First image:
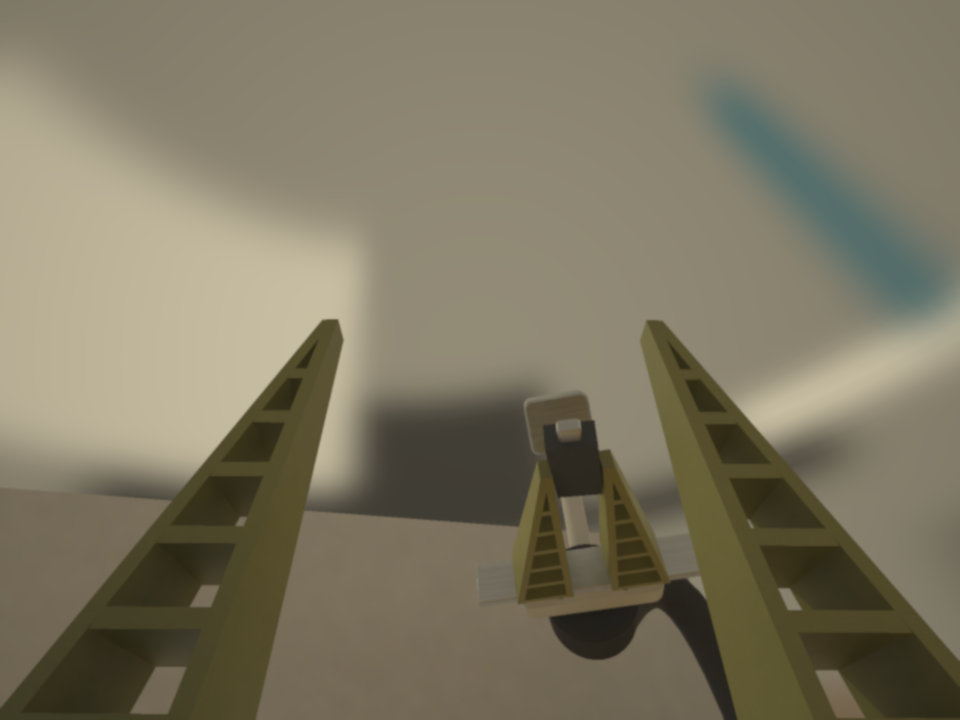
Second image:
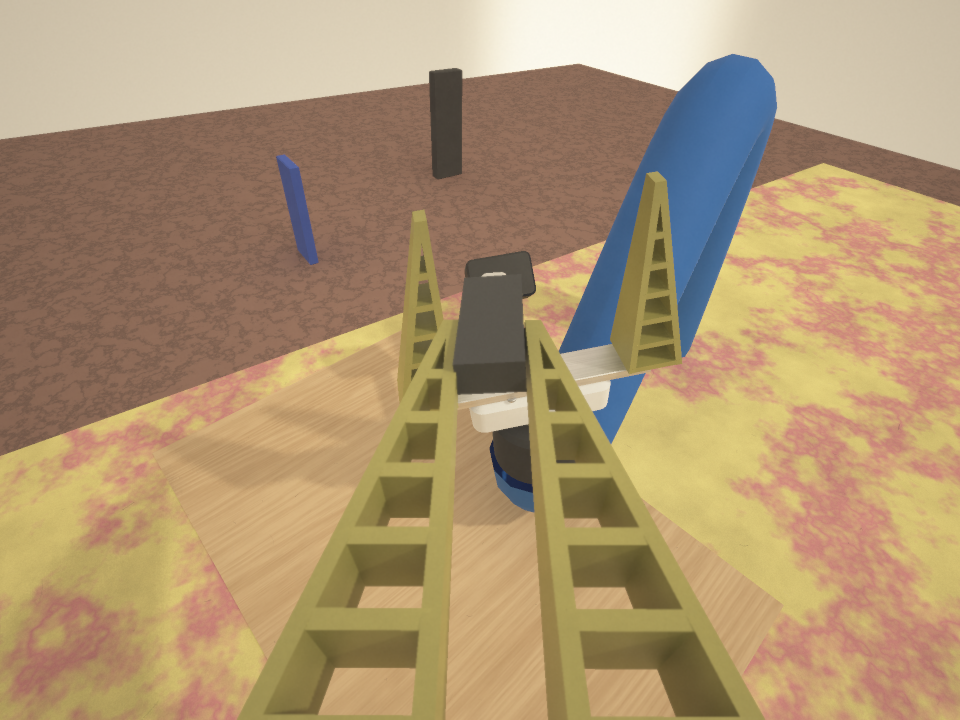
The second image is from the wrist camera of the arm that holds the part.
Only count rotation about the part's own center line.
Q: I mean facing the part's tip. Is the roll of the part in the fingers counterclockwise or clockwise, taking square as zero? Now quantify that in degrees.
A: clockwise, 6°
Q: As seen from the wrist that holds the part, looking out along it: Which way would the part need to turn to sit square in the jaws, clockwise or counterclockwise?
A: clockwise
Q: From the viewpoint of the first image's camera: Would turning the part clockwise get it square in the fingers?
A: no
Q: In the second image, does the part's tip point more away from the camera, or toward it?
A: away
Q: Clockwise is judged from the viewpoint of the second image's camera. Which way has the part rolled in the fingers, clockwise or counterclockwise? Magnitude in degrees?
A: counterclockwise, 6°
